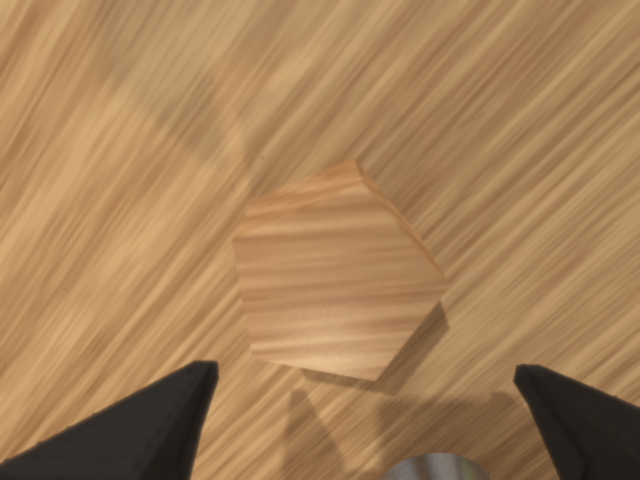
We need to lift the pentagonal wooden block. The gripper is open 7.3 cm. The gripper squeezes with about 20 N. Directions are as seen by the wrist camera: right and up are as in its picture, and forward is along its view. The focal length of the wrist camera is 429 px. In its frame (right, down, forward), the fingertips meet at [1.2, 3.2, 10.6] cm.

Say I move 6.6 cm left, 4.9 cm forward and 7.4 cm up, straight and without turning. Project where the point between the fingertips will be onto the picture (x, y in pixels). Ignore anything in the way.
[170, 124]

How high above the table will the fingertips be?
-1.8 cm

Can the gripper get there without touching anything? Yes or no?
No

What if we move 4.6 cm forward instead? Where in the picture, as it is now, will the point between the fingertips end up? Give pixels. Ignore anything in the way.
[352, 331]

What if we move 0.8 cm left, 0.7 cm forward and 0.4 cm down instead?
[332, 378]

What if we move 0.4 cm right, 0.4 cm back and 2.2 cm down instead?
[385, 467]

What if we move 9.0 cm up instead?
[366, 5]

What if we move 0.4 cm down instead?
[366, 387]
